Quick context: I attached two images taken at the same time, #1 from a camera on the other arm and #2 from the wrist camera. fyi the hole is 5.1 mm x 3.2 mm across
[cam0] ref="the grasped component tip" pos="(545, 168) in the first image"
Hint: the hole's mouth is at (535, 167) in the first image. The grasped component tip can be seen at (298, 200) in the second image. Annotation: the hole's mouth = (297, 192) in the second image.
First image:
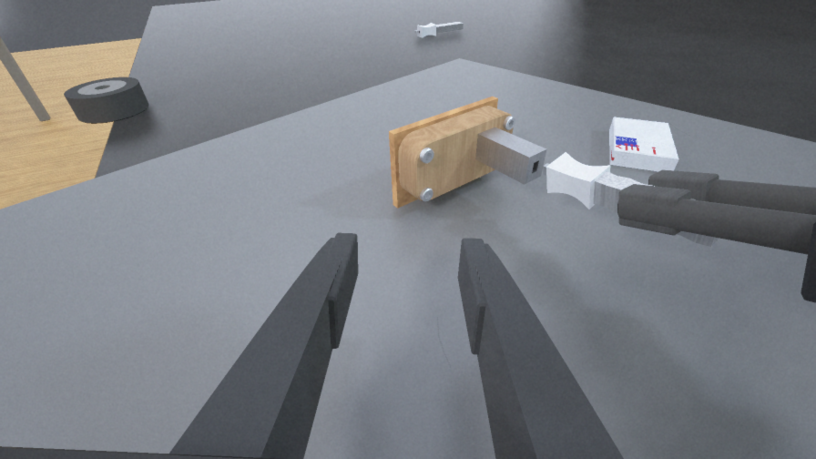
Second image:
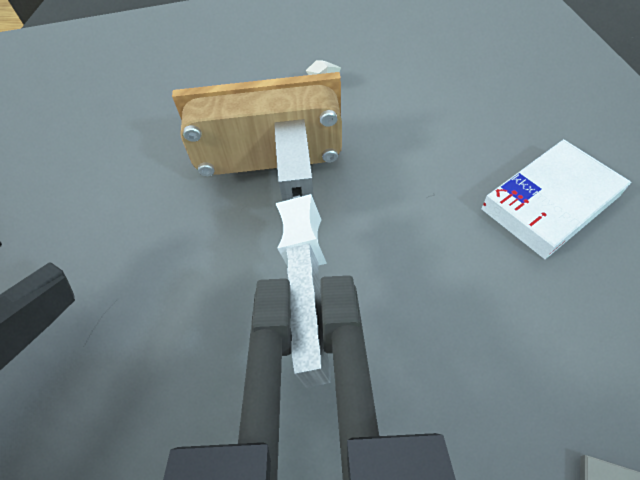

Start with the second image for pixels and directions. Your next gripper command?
Tilt the grasped component's back end 6° further from the camera, pivoting on its leading end. Turn it 12° clockwise, as seen from its back end. Move the grasped component 1.1 mm further from the camera. Then push it straight in.
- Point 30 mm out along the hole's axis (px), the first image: (596, 195)
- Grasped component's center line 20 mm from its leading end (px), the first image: (586, 183)
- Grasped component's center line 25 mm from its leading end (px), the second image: (302, 254)
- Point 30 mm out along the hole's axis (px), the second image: (304, 261)
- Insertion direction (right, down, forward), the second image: [-0.11, -0.83, 0.55]
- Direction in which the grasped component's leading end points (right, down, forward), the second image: [-0.09, -0.76, 0.64]
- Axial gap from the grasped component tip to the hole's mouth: 4.8 mm
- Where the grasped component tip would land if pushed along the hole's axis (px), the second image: (297, 190)
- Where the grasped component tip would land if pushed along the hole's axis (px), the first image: (536, 164)
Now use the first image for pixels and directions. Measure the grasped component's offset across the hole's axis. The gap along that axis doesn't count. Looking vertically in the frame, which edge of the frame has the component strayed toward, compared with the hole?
The top edge
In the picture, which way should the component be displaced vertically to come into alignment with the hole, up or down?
Down
